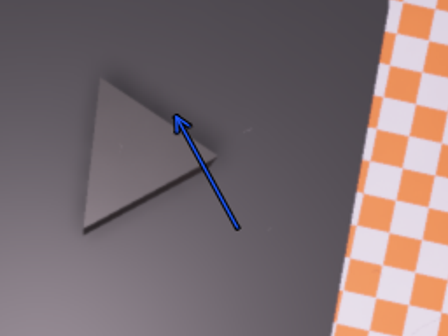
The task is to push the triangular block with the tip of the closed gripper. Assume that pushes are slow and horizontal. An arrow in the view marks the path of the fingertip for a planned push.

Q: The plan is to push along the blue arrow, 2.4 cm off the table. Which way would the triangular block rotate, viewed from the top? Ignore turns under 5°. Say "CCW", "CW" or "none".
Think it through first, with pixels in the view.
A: The push goes from (237, 228) to (176, 116).
In the view, it goes mostly up.
The center of mass is at (132, 160).
The push's line passes right of the center of mass.
Pushing up, right of the center of mass, turns it counterclockwise.
Answer: CCW
